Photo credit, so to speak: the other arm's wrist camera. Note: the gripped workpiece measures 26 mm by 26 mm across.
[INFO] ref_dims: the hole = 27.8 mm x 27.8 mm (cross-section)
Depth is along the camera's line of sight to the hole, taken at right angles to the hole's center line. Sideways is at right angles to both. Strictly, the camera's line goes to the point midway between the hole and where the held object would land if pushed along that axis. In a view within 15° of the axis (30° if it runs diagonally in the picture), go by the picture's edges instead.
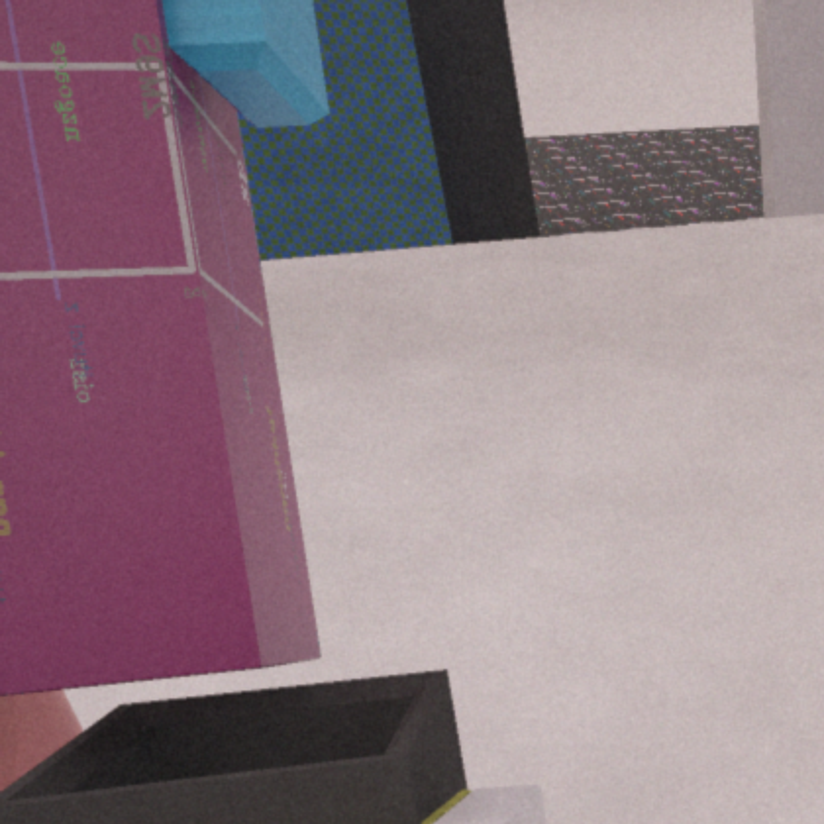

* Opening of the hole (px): x=249, y=727
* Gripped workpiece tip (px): x=157, y=678
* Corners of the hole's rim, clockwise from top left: x=39, y=790, x=144, y=708, x=411, y=679, x=372, y=750
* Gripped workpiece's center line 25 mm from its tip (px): x=116, y=432
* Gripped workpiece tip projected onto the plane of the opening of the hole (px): x=168, y=726
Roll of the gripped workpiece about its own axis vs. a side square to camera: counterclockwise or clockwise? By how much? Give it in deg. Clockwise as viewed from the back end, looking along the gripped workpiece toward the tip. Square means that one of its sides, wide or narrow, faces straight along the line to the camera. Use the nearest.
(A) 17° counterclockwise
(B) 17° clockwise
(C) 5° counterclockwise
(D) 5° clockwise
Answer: B
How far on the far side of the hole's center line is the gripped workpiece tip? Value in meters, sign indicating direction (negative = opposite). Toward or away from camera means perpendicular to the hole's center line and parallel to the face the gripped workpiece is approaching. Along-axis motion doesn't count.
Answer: 0.007
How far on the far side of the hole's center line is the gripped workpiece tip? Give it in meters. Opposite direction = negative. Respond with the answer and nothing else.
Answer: 0.007
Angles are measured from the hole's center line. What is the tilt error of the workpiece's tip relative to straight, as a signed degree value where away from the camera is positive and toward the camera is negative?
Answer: -11°
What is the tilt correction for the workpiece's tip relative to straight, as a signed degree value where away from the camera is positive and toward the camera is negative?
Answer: +11°
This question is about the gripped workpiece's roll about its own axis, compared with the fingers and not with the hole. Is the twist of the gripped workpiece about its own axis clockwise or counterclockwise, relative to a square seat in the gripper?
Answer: Counterclockwise
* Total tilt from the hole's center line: 11°
